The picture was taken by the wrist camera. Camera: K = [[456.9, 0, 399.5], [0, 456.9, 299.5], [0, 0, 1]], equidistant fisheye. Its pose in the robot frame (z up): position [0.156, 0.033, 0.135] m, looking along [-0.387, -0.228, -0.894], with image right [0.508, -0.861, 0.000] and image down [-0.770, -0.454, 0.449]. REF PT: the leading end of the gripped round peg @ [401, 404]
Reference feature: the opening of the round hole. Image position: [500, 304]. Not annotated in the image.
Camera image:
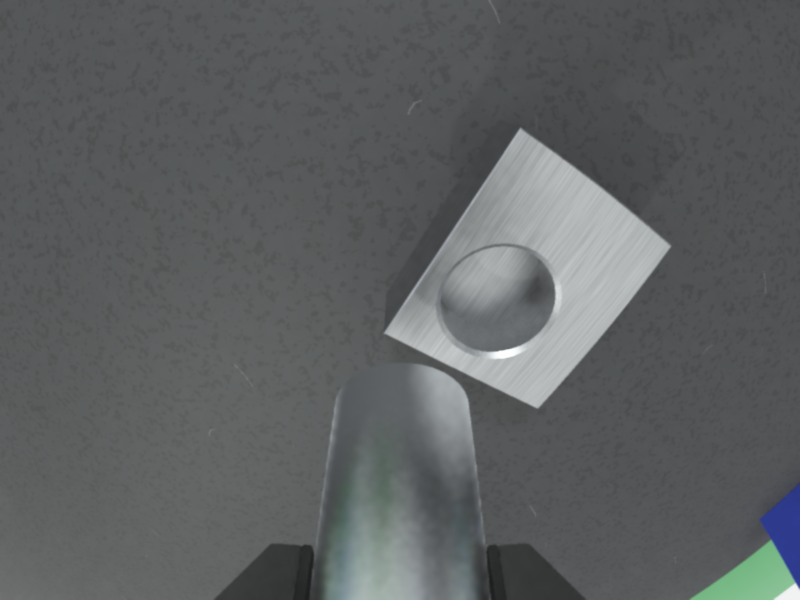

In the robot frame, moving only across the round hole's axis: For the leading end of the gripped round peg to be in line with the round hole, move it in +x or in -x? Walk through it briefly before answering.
Move right ≈ 28.8 mm, along [0.68, -0.73, 0.00]
Move away from the camera ≈ -5.5 mm, along [-0.73, -0.68, 0.00]
x: 28.8 × 0.68 + -5.5 × -0.73 = 23.6 mm
Answer: +x
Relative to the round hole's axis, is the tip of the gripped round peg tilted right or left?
Right
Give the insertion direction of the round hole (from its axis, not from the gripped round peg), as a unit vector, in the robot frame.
[0.00, 0.00, -1.00]
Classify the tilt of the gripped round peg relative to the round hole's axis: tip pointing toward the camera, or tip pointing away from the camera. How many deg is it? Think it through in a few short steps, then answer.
If it were straight, the gripped round peg would be seen about 40° from end-on
It's seen about 48° from end-on
Its rear end leans 48 - 40 = 8° away from the camera, so its tip points toward the camera
Answer: 8° toward
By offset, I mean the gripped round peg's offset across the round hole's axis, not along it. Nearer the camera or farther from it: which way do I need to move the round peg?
Nearer the camera.
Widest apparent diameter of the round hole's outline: 118 px
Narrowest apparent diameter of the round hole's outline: 103 px
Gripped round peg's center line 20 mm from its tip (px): [401, 477]
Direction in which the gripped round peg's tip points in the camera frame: [0.01, -0.57, 0.82]
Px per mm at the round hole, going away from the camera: 3.2
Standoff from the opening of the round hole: 27.6 mm
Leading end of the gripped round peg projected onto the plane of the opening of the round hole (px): [401, 341]
